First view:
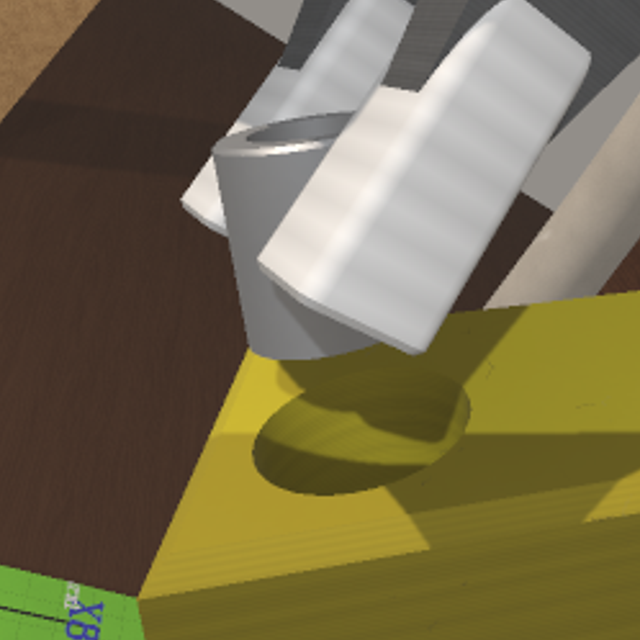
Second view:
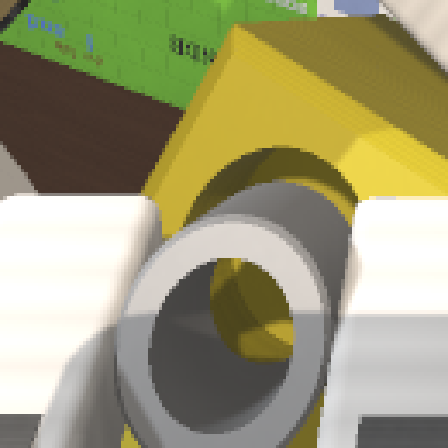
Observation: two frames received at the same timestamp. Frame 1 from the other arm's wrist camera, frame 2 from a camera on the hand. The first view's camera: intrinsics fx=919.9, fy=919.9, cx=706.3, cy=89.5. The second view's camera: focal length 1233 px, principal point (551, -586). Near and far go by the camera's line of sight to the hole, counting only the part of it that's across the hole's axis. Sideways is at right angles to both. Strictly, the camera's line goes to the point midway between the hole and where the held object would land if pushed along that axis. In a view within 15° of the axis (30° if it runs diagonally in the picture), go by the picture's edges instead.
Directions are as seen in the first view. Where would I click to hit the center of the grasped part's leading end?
(342, 320)
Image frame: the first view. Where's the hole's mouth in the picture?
(365, 424)
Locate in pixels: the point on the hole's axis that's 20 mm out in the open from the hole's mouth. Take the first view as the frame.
(335, 181)
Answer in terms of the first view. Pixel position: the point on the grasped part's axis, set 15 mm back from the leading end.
(309, 130)
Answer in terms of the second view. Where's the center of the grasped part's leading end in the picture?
(271, 288)
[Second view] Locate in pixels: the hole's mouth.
(272, 265)
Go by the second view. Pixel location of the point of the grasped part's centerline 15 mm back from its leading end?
(222, 343)
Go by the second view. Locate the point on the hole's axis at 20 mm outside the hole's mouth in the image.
(167, 329)
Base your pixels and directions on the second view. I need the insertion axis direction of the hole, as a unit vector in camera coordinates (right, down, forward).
[0.12, 0.42, 0.90]
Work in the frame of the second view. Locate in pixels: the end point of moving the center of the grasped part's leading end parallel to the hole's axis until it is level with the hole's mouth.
(304, 266)
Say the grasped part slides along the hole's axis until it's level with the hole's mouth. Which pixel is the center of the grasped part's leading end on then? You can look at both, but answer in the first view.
(353, 409)
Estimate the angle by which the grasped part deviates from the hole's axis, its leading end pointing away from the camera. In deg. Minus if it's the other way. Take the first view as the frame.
-7
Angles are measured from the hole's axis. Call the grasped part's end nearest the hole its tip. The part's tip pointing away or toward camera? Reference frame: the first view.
toward
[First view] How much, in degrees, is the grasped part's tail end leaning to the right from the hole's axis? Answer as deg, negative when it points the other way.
-2
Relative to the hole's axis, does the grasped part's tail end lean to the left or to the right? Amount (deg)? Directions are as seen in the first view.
Left, 2 degrees
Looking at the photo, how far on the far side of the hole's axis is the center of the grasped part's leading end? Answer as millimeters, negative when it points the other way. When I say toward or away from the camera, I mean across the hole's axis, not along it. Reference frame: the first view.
2
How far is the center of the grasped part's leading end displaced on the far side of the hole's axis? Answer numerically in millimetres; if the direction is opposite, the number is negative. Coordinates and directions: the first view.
2
